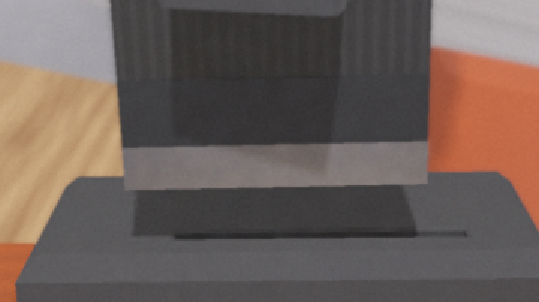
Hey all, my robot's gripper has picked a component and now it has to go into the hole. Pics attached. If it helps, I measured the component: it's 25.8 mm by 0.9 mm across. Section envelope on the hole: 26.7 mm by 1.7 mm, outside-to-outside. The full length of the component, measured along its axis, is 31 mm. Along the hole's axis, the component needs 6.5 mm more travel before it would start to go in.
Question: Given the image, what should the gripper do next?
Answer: Tilt the component's tail end 5 degrees to the far side, pivoting on its leading end. Shift the component 4 mm right and 4 mm to the far side. Then push it straight in.
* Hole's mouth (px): (319, 233)
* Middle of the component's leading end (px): (275, 184)
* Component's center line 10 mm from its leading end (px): (272, 76)
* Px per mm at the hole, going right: 11.0
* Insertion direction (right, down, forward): [0.02, 0.96, 0.28]
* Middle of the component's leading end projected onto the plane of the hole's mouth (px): (276, 253)
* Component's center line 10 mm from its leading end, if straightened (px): (273, 72)
